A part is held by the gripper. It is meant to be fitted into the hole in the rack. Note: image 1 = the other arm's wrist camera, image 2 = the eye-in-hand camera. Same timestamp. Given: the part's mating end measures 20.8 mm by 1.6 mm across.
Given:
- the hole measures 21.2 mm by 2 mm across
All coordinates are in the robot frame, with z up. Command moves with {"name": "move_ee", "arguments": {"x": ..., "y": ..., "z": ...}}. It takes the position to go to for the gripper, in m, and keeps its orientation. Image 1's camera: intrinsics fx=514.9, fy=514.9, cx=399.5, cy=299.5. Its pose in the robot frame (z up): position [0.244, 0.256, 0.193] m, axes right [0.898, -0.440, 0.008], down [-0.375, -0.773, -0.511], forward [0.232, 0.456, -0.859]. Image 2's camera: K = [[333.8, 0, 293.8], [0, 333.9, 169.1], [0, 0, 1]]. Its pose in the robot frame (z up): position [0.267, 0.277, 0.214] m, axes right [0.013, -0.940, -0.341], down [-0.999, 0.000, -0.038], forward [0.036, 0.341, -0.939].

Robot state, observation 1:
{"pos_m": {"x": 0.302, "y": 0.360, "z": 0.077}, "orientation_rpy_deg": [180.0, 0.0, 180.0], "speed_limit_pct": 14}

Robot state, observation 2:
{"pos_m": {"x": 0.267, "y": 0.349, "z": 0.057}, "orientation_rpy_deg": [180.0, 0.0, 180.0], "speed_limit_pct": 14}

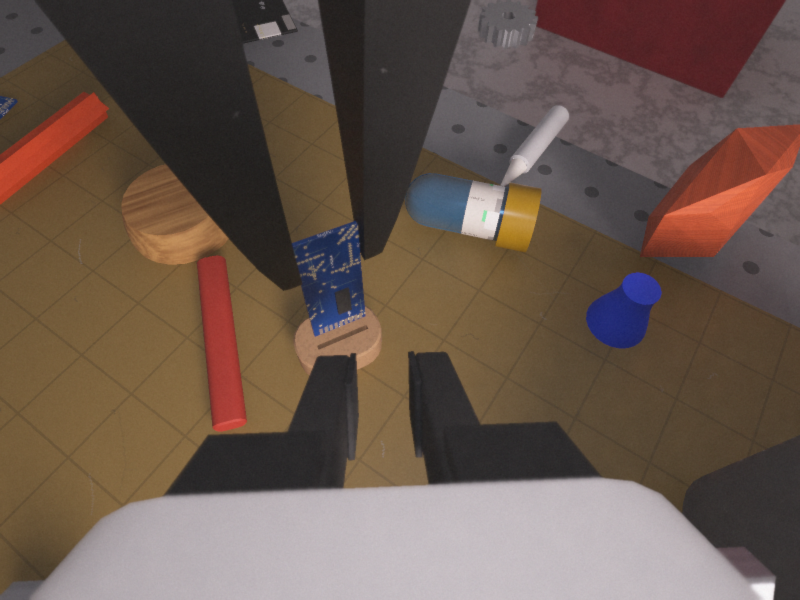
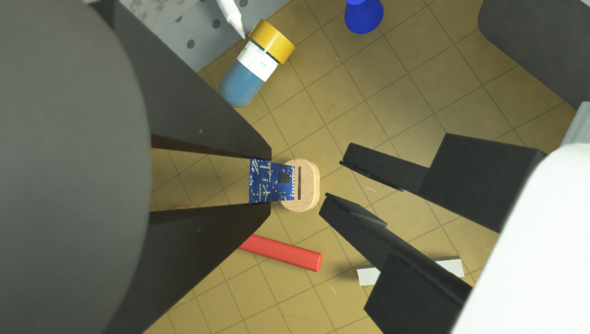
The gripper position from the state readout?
{"x": 0.267, "y": 0.349, "z": 0.057}
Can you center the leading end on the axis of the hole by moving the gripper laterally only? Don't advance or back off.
{"name": "move_ee", "arguments": {"x": 0.267, "y": 0.348, "z": 0.057}}
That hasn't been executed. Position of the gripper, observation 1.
{"x": 0.302, "y": 0.360, "z": 0.077}
